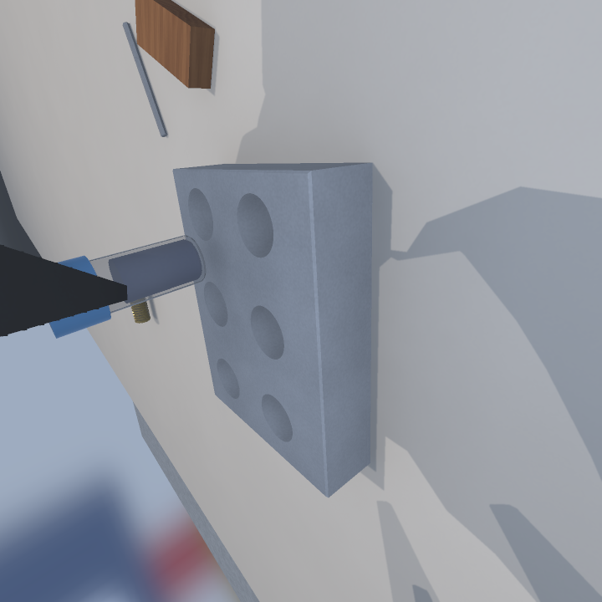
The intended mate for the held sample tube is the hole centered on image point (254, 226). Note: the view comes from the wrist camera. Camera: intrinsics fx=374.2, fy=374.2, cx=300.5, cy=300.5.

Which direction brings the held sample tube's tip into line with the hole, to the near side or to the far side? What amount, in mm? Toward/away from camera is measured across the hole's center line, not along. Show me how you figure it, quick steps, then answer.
Tip at x=195, y=258, hole at x=254, y=226
Gap along the axis ≈ 7.1 mm
Pushed straight in, it lands at x=213, y=253
Its miss has a component of 45.5 px to the far side
Scale that way ≈ 1.49 px/mm
Offset = 45.5 / 1.49 = 30.5 mm
=> near side, 30.5 mm
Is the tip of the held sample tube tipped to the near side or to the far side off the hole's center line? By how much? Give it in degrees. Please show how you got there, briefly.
Tip at x=195, y=258
20 mm back along its center line: x=135, y=276
If it were straight, that would be at x=135, y=273
The difference has a component of 0.3 px to the far side
At about 0.83 px/mm, that's 0.3 / 0.83 = 0.4 mm
Its tail end leans asin(0.4 / 20) = 1° that way, so its tip points to the near side
=> near side, 1°
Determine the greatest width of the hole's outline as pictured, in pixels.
66 px
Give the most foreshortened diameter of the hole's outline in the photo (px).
34 px
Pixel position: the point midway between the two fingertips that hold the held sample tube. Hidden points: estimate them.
x=96, y=295
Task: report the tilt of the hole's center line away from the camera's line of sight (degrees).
58°
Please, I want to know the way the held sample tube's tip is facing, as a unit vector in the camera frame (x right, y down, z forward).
[0.76, -0.34, 0.55]
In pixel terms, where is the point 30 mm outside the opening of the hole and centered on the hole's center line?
x=148, y=249
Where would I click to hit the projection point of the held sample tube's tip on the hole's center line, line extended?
x=232, y=231
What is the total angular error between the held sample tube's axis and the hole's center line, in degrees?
3°
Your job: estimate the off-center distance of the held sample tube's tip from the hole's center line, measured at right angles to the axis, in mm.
31.0 mm
